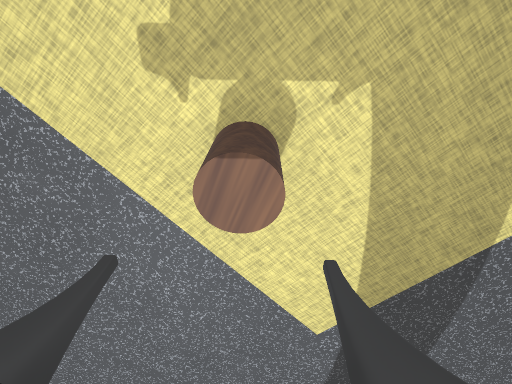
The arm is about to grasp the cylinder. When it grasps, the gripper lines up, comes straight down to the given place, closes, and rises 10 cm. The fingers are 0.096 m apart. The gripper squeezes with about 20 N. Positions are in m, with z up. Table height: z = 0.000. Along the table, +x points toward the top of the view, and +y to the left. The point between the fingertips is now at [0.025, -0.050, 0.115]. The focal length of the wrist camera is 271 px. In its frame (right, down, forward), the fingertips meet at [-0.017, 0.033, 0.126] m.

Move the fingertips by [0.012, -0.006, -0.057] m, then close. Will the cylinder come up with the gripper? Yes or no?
Yes

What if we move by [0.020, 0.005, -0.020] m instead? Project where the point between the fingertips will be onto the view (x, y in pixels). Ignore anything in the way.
[213, 203]

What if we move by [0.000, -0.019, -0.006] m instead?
[260, 253]

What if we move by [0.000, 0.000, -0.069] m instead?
[233, 191]

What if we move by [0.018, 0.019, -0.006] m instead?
[177, 222]
